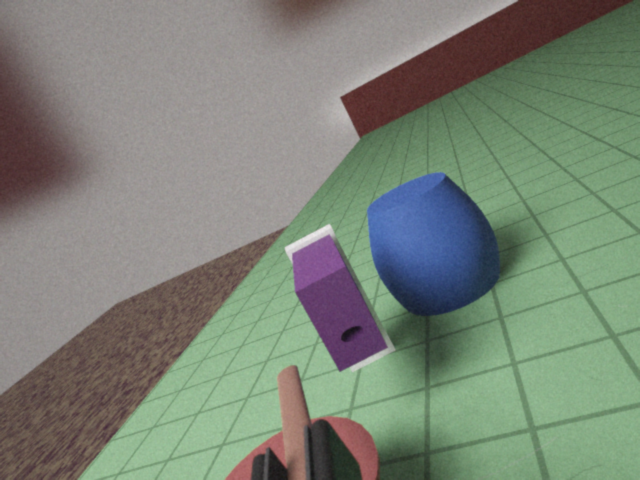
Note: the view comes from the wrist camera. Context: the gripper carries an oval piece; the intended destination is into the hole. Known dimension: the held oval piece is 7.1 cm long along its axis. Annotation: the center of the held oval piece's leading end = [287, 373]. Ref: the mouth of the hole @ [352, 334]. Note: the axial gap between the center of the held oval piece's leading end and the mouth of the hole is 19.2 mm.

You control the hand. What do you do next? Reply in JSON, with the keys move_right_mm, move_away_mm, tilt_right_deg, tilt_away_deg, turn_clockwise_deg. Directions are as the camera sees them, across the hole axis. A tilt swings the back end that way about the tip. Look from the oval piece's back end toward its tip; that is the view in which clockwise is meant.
{"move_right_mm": 26.4, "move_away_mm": -1.4, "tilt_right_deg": -4, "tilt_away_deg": 8, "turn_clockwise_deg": 5}

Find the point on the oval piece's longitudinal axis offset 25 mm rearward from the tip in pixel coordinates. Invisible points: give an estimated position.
[292, 402]

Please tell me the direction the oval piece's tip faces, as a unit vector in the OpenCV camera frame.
[-0.11, -0.05, 0.99]

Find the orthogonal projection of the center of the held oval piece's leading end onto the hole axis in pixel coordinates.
[359, 356]

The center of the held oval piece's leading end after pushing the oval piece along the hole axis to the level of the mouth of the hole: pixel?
[286, 349]
